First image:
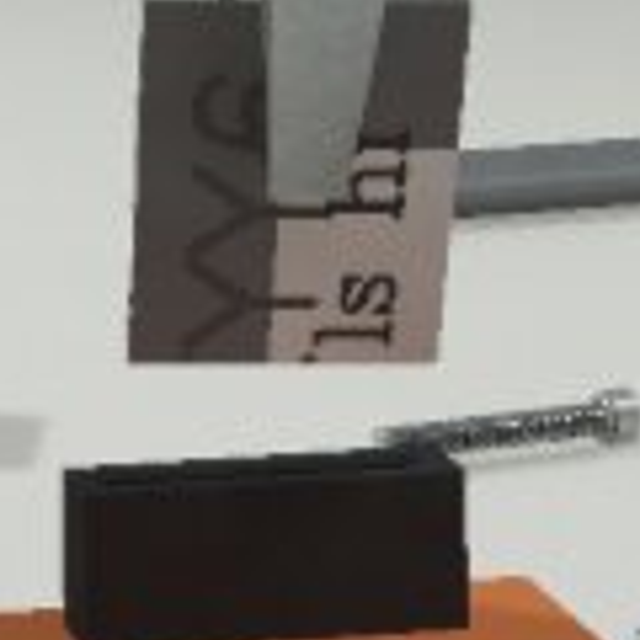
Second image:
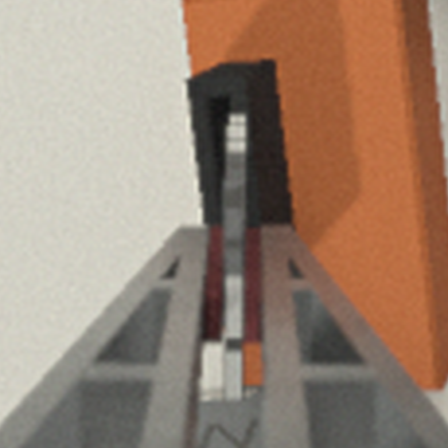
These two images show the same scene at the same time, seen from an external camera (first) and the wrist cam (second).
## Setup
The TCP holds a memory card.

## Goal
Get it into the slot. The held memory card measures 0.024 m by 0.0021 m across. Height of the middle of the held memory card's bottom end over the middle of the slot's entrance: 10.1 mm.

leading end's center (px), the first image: (280, 359)

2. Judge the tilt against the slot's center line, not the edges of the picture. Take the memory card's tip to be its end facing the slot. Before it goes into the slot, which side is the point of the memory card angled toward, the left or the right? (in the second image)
It's angled toward the left.
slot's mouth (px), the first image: (262, 469)
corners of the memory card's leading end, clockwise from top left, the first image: (124, 352), (433, 351), (438, 366), (126, 367)
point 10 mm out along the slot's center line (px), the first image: (261, 345)

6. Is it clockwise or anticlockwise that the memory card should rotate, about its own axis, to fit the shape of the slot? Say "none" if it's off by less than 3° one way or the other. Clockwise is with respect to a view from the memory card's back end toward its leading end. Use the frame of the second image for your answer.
anticlockwise

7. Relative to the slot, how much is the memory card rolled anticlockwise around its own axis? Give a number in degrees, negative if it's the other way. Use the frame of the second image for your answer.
-8
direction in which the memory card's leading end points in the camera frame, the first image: [-0.01, 0.88, 0.48]
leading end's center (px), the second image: (236, 206)
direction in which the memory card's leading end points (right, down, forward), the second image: [-0.01, -0.13, 0.99]
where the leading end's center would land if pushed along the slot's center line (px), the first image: (281, 486)

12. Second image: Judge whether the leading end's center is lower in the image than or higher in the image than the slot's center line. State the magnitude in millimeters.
higher, 0.8 mm

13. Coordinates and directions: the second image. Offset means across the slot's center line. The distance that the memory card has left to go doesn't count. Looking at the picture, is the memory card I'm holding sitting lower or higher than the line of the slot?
higher
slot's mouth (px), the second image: (227, 187)
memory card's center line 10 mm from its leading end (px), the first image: (288, 248)
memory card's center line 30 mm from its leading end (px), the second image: (234, 285)
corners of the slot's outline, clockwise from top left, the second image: (206, 98), (227, 97), (249, 274), (228, 274)
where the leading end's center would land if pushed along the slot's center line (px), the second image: (263, 185)

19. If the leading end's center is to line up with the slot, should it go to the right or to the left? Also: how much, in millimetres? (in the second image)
left, 5.2 mm

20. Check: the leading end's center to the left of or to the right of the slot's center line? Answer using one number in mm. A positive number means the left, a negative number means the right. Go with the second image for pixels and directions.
-5.2
